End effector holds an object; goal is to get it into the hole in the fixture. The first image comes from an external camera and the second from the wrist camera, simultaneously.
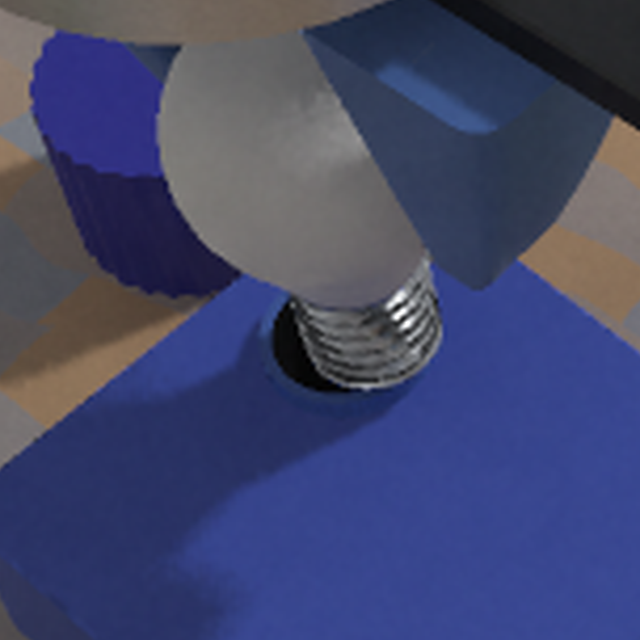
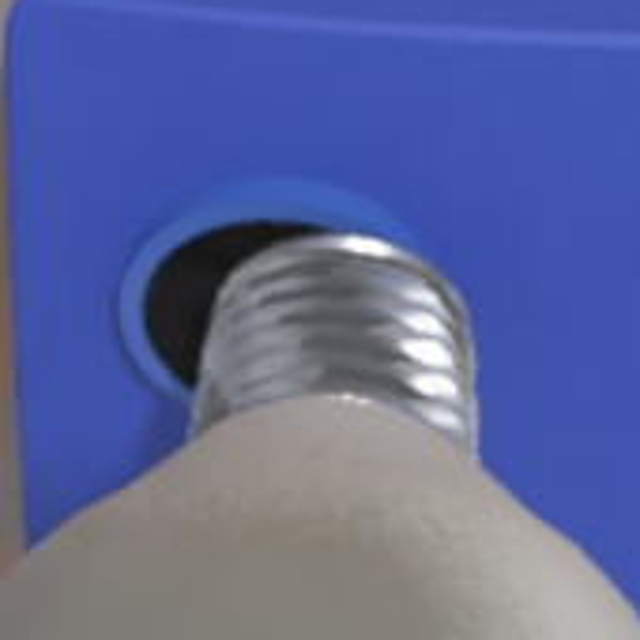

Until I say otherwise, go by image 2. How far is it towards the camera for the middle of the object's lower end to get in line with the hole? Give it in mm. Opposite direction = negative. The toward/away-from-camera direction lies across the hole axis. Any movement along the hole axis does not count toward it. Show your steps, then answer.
Image 2: leading end at (341, 325), hole at (280, 324)
Image 1: leading end at (375, 337), hole at (346, 331)
Let g be the gap along the axis, d the offset away from image 2's camera, and s the offset to the right in image 2
s ≈ 3.9 mm
In image 2 it looks -0.5 mm out along the axis: 0.64 g + 0.77 d - 0.02 s = -0.5
In image 1 it looks -1.6 mm out along the axis: 0.62 g - 0.35 d - 0.7 s = -1.6
Solving: g = 1.0 mm, d = -1.4 mm
Final answer: -1.4
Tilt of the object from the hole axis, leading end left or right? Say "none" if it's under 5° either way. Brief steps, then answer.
Leading end at (341, 325)
20 mm back along its center line: (327, 533)
If it were straight, that would be at (325, 533)
The difference has a component of 2.1 px right
At about 18.4 px/mm, that's 2.1 / 18.4 = 0.1 mm
Its tail end leans asin(0.1 / 20) = 0° that way
Final answer: none
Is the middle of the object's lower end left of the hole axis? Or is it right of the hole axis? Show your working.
Leading end at (341, 325), hole at (280, 324)
Gap along the axis ≈ 1.1 mm
Pushed straight in, it lands at (342, 315)
Its miss has a component of 60.8 px right
Scale that way ≈ 15.42 px/mm
Offset = 60.8 / 15.42 = 3.9 mm
Final answer: Right
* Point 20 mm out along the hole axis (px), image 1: (315, 227)
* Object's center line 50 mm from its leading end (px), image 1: (296, 60)
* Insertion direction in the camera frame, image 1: [0.05, 0.53, 0.85]
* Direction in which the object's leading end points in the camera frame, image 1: [0.04, 0.53, 0.85]
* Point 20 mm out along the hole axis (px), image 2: (253, 530)
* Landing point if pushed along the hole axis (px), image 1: (376, 342)
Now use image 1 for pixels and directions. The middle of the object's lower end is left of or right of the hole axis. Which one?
Right
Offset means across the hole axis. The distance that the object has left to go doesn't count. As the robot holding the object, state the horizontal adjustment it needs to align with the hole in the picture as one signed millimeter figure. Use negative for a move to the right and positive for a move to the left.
+3.1 mm
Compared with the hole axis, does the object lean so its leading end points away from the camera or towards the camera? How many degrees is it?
0°
